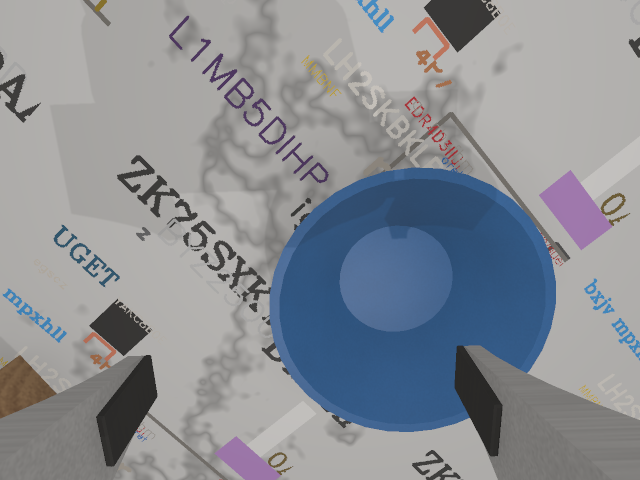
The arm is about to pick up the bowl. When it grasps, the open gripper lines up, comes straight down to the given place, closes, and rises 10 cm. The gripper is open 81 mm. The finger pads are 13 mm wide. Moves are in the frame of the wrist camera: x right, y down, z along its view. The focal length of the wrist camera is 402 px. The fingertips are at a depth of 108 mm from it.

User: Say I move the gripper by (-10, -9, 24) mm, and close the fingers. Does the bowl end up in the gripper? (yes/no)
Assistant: no

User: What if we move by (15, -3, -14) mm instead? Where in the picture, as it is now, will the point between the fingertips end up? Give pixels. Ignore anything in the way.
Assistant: (364, 375)

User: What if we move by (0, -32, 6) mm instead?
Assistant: (305, 250)

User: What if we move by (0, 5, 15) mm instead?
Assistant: (306, 373)
